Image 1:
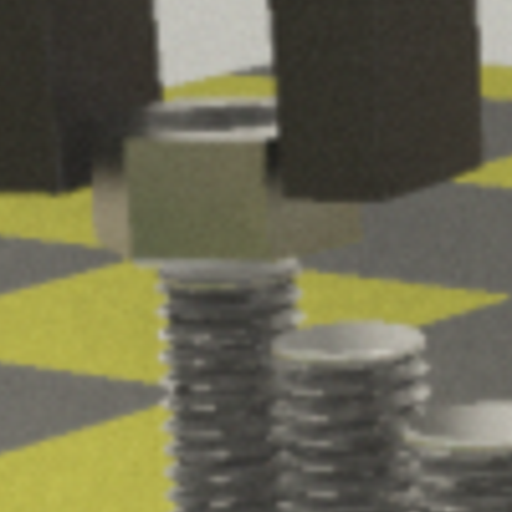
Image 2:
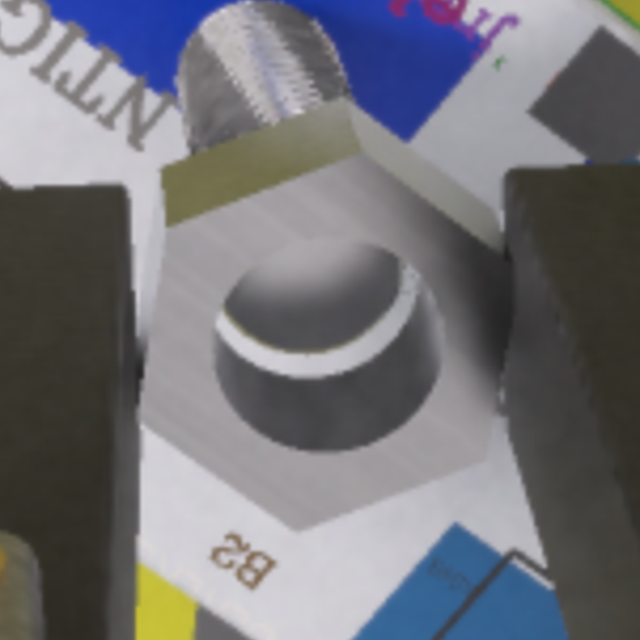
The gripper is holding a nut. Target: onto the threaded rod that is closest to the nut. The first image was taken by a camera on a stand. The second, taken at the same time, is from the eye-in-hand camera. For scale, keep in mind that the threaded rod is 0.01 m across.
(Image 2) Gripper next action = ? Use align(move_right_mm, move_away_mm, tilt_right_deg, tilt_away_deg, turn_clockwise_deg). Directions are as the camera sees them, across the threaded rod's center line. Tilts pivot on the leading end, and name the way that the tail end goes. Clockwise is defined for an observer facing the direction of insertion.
align(0.0, 0.0, 0, 0, 0)
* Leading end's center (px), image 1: (227,241)
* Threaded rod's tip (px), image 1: (228,265)
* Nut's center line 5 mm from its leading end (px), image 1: (224,169)
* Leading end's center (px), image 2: (311,276)
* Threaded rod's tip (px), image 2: (308,265)
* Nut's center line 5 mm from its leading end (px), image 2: (321,316)
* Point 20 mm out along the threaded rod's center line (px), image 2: (354,440)
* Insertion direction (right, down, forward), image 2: [-0.07, -0.24, 0.97]
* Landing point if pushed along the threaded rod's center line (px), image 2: (307,264)
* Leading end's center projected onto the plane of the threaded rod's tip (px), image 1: (228,265)
